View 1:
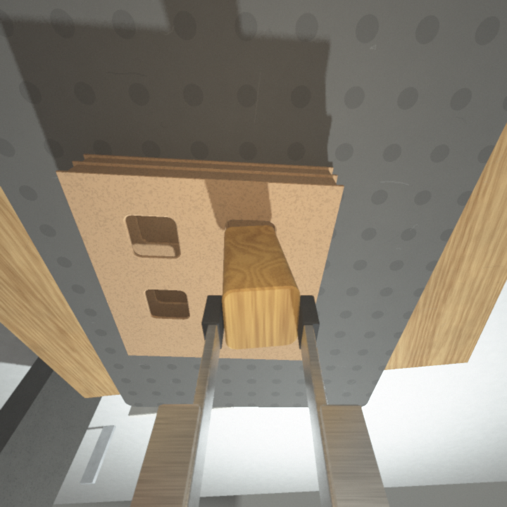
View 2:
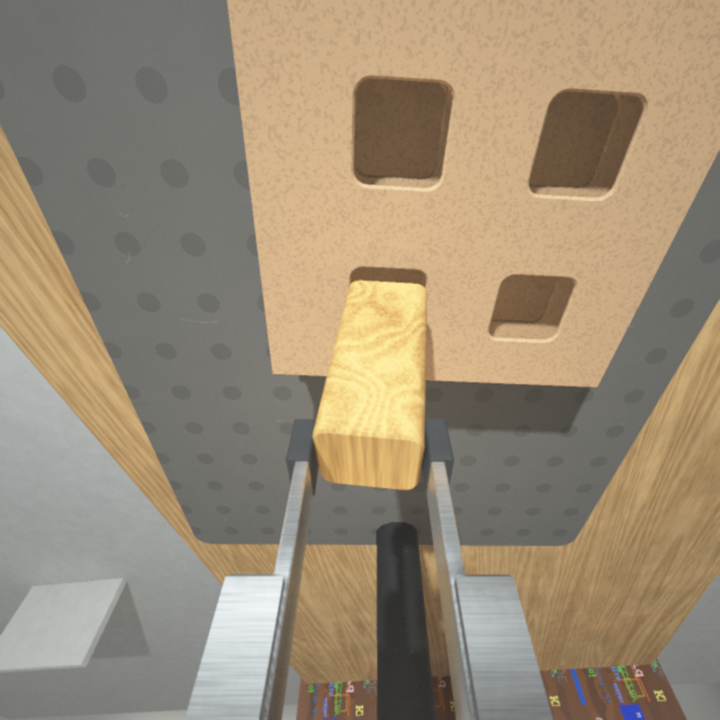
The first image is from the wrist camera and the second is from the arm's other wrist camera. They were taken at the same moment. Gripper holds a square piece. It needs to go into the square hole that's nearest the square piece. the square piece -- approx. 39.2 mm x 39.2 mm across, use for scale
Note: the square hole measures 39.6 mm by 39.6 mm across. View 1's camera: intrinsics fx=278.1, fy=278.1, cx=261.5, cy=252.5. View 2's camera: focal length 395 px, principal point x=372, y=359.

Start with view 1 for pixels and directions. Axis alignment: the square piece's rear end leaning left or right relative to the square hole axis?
Right

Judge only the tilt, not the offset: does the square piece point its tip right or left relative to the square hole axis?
Left

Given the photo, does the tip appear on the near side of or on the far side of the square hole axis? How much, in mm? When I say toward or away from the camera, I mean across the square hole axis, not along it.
0.0 mm

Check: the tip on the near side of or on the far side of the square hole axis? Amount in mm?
0.0 mm

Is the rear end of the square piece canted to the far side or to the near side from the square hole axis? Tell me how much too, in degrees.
Near side, 11 deg

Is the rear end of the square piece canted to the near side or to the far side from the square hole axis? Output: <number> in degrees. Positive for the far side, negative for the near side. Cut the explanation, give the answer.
-11

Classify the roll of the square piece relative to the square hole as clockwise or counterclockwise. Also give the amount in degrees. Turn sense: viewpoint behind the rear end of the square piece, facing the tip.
Counterclockwise, 3 deg

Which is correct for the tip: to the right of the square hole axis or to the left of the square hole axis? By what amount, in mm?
Right, 0.1 mm
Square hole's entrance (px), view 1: x=250, y=242
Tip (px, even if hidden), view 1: x=249, y=248
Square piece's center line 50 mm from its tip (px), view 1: x=255, y=281
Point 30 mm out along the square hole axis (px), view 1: x=248, y=265
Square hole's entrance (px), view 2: x=386, y=303
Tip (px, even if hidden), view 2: x=387, y=312
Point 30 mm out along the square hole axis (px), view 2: x=388, y=333
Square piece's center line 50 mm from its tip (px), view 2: x=377, y=385
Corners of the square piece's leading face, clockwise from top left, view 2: x=350, y=280, x=426, y=285, x=419, y=340, x=353, y=335
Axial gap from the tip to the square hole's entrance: 9.2 mm
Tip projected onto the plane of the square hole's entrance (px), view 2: x=386, y=303
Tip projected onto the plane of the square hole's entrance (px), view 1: x=250, y=242
